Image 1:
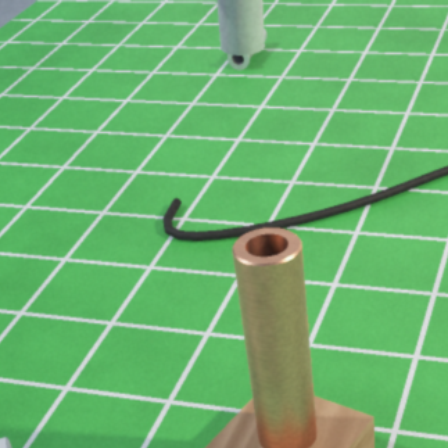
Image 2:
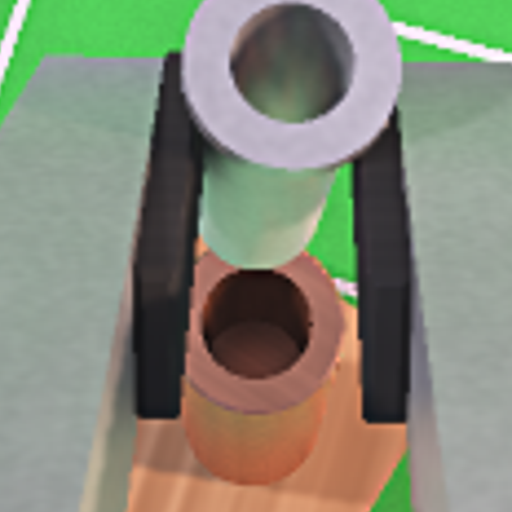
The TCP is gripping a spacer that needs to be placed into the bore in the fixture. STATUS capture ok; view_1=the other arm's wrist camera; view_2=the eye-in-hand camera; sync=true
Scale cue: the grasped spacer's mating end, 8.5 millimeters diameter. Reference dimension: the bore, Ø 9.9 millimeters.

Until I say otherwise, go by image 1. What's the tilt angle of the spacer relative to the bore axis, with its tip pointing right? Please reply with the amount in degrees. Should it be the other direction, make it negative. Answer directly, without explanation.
-2.8
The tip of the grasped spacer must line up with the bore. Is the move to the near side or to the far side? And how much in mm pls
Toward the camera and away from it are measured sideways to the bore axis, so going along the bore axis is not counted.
0 mm
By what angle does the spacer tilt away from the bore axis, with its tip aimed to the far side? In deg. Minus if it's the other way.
0.5
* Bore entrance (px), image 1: [266, 245]
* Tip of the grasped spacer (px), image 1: [242, 46]
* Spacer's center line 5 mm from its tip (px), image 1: [240, 20]
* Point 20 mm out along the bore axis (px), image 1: [257, 163]
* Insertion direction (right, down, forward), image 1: [0.07, 0.74, 0.67]
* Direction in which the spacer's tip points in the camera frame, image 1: [0.03, 0.74, 0.67]
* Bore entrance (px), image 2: [256, 322]
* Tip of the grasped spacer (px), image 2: [256, 207]
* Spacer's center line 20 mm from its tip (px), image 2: [275, 129]
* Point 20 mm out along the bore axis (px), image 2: [258, 277]
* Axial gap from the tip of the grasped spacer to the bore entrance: 45 mm
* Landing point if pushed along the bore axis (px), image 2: [251, 326]
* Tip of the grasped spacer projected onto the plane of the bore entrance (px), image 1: [264, 246]
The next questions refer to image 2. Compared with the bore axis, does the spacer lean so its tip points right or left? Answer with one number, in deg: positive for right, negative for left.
-2.8
